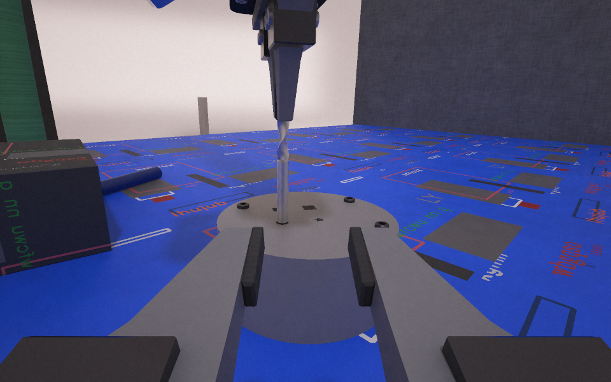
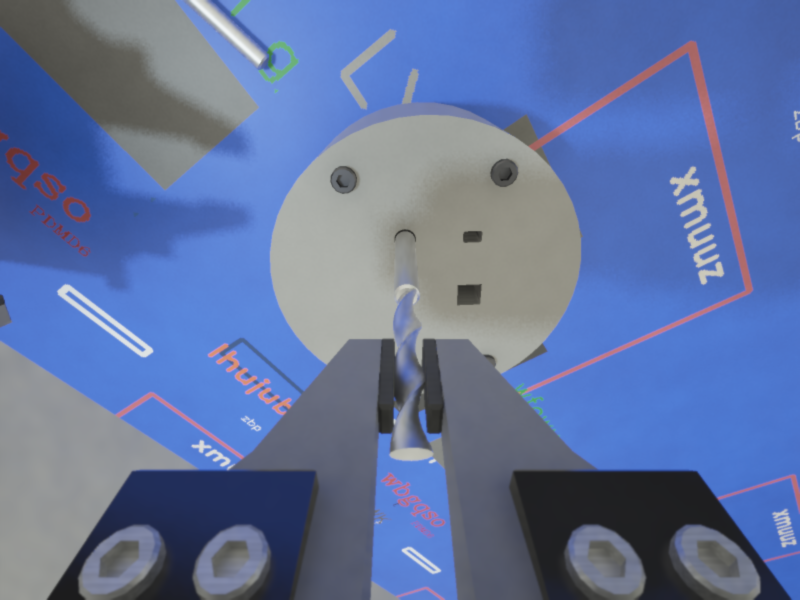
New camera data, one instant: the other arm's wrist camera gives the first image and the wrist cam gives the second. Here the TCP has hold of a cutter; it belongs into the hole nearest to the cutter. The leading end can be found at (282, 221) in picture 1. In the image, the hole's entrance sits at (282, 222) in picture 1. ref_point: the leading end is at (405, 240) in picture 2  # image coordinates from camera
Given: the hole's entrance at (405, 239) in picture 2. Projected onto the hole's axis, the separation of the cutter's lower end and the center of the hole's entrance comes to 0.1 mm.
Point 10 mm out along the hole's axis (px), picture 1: (282, 201)
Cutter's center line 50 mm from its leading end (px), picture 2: (408, 366)
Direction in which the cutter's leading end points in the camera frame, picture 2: [0.00, -0.52, 0.85]
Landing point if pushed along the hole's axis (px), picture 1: (282, 222)
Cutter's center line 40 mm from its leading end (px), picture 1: (283, 134)
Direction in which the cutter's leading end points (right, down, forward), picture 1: [-0.02, 0.96, 0.29]
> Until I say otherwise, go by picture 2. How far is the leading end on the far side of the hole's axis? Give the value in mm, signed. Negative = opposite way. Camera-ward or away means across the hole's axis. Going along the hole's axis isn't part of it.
0.1
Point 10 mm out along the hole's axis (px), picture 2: (405, 255)
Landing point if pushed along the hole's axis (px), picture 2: (405, 239)
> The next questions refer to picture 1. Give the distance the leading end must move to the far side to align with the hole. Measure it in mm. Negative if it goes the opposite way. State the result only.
0.0
